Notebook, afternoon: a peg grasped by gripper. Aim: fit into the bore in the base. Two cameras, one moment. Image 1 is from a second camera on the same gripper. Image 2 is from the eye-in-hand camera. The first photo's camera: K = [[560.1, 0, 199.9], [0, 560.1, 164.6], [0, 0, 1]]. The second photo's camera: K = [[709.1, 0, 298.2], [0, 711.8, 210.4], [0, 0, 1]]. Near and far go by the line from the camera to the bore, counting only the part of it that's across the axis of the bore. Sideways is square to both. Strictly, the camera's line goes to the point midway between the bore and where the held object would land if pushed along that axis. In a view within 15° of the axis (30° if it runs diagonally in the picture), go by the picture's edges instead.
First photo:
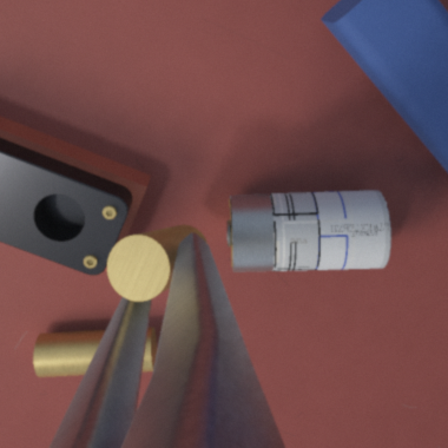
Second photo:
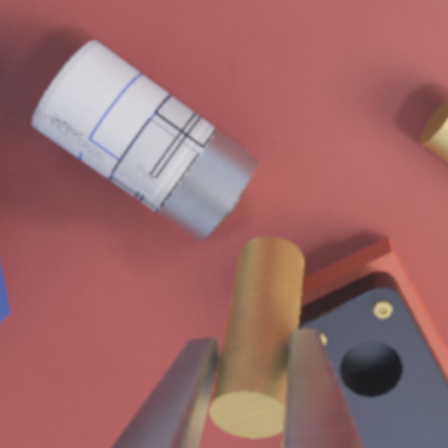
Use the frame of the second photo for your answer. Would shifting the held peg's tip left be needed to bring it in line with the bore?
no
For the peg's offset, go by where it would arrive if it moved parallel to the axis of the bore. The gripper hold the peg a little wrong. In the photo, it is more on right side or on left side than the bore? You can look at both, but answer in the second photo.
Left side
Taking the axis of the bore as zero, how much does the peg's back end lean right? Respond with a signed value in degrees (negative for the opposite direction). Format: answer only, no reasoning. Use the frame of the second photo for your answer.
-3.9
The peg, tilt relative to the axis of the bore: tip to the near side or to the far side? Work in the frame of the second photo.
near side
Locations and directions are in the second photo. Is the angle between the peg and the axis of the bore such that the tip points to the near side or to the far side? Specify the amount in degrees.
near side, 22.9 degrees
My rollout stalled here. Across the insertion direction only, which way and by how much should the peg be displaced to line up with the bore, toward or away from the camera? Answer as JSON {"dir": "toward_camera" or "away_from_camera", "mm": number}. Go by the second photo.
{"dir": "away_from_camera", "mm": 33}
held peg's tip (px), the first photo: [183, 249]
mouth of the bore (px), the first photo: [59, 218]
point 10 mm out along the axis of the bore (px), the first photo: [50, 231]
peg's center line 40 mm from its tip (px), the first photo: [142, 266]
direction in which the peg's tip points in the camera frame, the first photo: [0.23, 0.05, 0.97]
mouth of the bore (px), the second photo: [371, 369]
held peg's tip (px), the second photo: [271, 260]
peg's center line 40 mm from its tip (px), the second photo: [251, 402]
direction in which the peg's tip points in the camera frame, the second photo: [0.07, -0.65, 0.76]
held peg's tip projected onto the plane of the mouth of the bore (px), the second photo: [272, 253]
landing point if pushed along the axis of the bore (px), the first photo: [184, 243]
